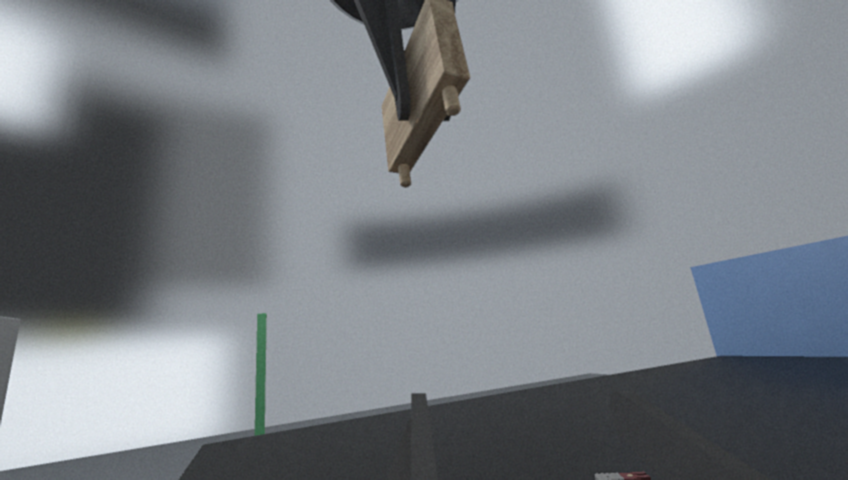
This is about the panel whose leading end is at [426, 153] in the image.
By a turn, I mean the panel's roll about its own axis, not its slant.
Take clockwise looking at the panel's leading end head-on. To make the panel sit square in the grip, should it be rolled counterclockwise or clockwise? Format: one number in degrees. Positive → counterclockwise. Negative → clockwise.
+13.8
